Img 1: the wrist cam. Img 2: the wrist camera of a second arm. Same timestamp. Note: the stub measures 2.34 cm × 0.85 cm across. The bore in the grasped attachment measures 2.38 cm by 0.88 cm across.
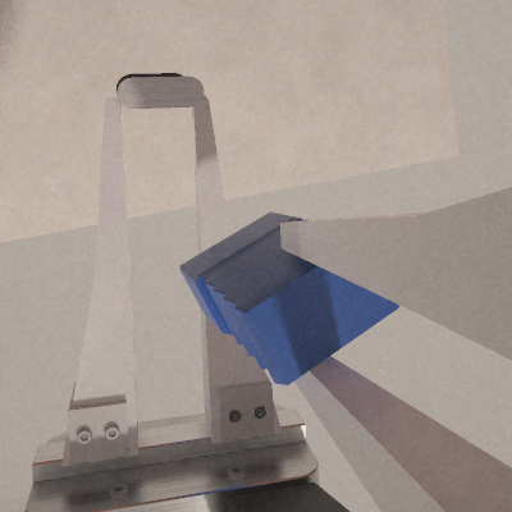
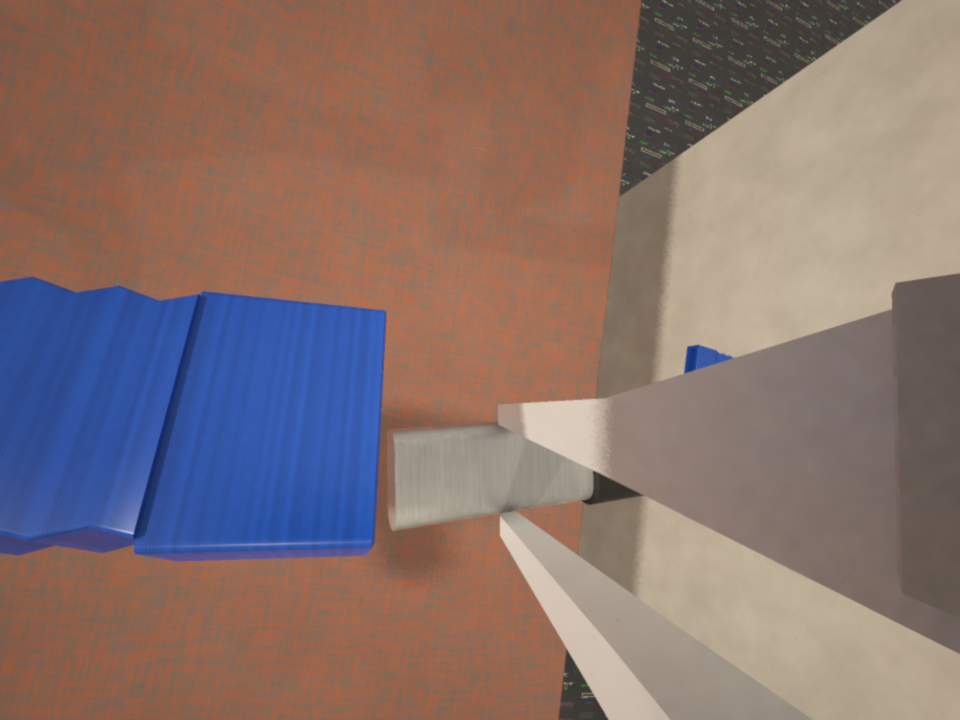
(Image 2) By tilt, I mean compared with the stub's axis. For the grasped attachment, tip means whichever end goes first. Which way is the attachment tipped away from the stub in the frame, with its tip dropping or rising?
dropping
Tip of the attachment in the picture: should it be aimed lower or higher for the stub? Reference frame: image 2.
higher
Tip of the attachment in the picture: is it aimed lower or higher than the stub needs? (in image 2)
lower
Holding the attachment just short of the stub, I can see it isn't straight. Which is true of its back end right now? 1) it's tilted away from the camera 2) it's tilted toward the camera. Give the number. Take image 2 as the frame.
1
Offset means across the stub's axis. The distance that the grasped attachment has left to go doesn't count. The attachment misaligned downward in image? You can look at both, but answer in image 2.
No
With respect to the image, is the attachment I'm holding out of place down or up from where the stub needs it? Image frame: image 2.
up
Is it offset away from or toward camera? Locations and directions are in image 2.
Toward
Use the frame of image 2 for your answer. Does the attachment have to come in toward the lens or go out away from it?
out
